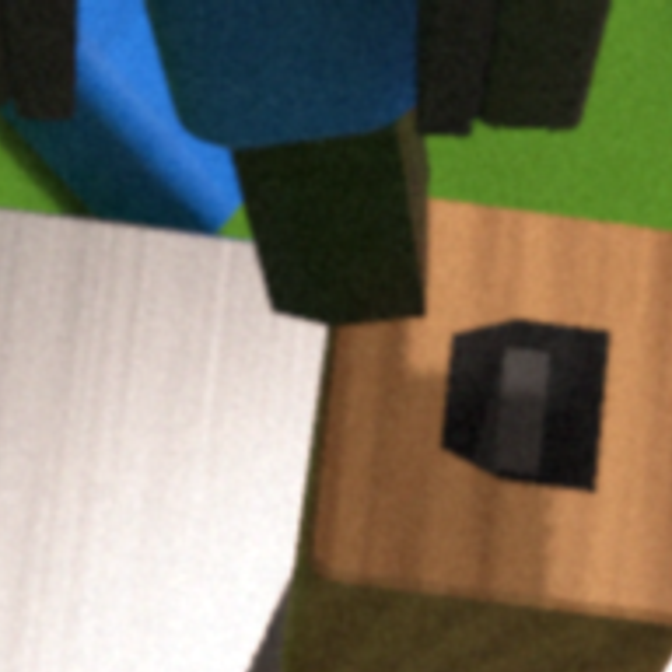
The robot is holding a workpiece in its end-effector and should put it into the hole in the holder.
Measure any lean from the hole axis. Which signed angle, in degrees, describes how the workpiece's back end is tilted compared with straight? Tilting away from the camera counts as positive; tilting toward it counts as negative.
+3°

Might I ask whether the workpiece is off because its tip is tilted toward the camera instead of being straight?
Yes

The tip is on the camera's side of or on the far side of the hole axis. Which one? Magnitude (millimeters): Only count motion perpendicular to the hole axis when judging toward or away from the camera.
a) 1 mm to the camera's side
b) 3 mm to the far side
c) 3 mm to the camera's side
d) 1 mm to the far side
d

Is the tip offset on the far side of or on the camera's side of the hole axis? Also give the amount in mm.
1 mm to the far side

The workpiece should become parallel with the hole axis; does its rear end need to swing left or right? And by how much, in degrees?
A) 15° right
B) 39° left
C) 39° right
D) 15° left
A

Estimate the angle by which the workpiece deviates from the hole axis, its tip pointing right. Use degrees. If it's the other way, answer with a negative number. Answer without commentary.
15

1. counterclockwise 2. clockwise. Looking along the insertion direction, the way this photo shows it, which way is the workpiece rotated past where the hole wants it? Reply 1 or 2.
1
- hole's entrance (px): (524, 401)
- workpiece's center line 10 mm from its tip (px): (315, 76)
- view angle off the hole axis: 33°
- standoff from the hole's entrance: 6 mm
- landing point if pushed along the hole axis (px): (338, 331)
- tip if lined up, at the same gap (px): (548, 328)
